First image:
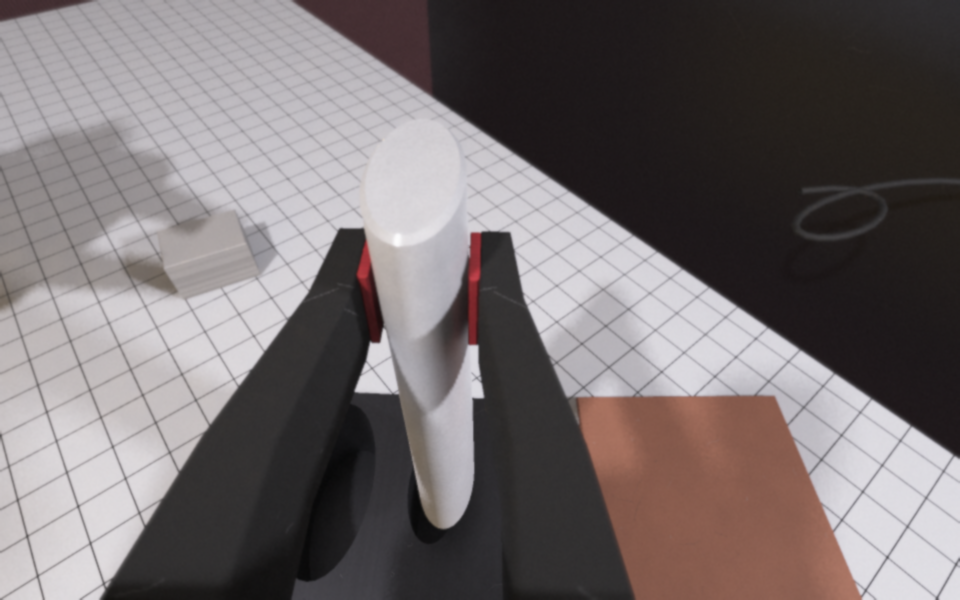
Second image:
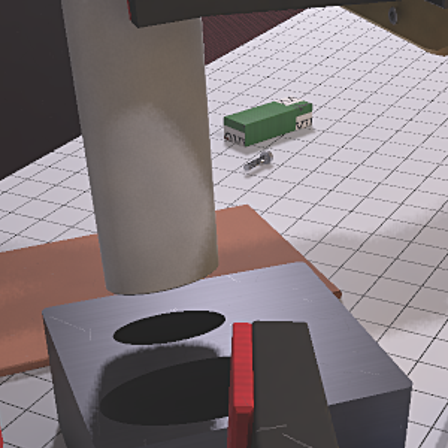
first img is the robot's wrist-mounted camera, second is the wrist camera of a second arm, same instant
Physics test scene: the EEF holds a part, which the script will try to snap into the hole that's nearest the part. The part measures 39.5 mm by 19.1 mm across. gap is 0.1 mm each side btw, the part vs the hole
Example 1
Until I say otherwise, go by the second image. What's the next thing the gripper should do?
Tilt the part's top 2° to the right, pivoting on its tip. Move the part 1.2 mm to the right and 5.2 mm nearer to the camera. Then slide it straight in.

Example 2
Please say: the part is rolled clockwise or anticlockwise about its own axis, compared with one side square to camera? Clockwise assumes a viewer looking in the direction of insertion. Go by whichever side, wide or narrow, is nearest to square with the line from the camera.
Anticlockwise
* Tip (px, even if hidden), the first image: [446, 472]
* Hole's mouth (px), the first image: [434, 488]
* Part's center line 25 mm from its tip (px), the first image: [443, 437]
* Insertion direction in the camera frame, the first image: [-0.01, 0.65, 0.76]
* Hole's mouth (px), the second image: [169, 327]
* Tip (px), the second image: [163, 278]
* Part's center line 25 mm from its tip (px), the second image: [155, 209]
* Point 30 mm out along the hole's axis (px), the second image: [164, 246]
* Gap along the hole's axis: 16.0 mm
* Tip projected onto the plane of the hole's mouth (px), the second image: [165, 319]
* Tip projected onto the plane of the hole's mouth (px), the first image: [448, 489]
